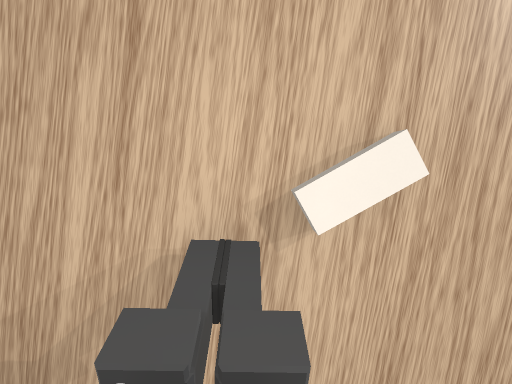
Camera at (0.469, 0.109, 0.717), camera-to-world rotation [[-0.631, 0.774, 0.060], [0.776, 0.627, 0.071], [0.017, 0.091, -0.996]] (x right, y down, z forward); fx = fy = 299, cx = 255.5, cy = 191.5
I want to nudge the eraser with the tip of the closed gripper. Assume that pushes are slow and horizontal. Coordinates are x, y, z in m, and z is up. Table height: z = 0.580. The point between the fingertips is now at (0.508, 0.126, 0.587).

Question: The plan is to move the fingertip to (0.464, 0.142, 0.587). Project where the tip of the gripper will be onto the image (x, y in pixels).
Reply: (316, 203)

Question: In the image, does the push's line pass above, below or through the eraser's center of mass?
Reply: Through it

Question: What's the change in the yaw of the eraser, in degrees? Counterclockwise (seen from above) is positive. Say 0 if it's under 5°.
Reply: 0
